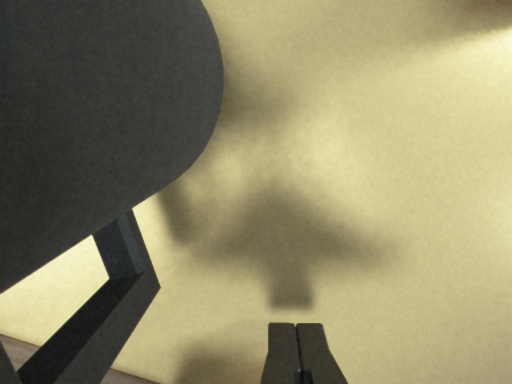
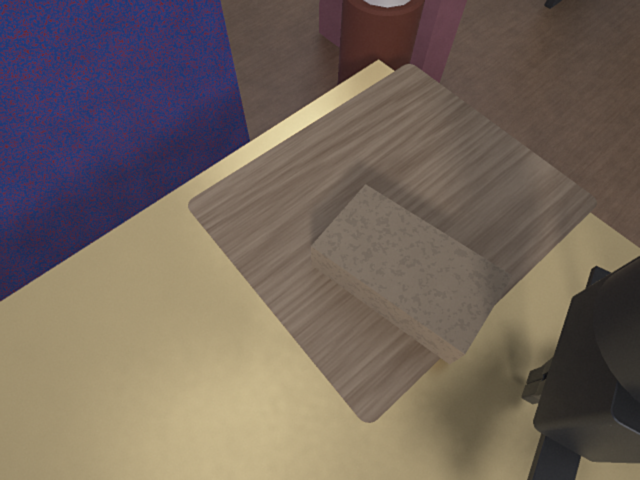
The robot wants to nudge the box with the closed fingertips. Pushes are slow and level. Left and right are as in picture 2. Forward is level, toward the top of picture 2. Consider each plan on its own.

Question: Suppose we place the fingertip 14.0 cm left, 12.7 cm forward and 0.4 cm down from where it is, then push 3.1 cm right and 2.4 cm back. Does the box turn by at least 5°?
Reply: No.

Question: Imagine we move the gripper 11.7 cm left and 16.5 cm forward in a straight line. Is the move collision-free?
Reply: No.

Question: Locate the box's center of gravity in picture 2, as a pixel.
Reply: (405, 270)

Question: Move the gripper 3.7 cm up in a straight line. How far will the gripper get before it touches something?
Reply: All the way

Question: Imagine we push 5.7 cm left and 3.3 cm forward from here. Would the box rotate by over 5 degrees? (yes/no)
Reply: yes

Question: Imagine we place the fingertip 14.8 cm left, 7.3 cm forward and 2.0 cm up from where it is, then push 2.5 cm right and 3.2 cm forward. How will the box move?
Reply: It slides, and turns clockwise by about 20° (seen from above).

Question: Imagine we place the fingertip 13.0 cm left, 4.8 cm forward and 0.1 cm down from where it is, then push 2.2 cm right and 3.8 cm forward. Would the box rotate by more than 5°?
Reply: Yes

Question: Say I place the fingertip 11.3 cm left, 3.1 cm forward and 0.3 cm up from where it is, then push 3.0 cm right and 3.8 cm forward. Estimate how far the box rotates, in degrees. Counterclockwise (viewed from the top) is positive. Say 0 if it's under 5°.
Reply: 0

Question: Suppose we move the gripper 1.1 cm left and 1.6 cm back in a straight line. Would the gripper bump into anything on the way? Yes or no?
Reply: No
